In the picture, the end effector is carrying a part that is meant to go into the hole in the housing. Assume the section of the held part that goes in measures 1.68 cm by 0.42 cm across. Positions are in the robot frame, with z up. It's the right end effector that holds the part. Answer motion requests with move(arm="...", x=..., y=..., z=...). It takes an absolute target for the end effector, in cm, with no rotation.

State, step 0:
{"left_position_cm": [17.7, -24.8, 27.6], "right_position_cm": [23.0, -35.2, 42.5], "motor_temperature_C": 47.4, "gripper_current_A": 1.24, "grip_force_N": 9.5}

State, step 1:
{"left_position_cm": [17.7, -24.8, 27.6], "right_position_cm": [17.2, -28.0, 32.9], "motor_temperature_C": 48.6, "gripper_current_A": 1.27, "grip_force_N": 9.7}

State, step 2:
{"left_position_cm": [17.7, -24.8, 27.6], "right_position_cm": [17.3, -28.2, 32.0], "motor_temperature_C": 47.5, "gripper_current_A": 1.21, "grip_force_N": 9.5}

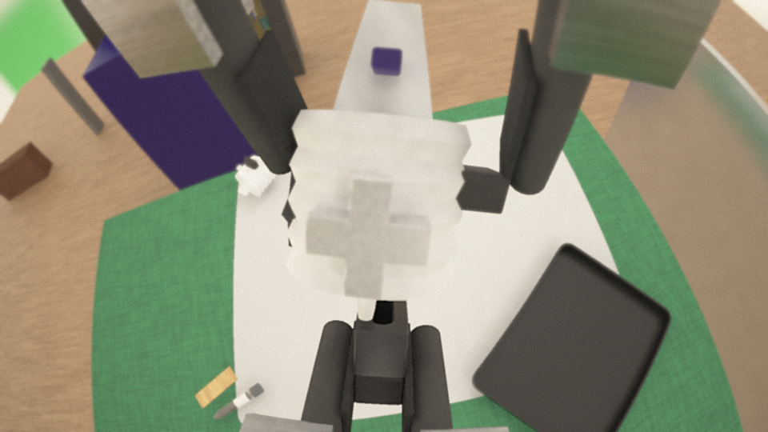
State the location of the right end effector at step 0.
[23.0, -35.2, 42.5]
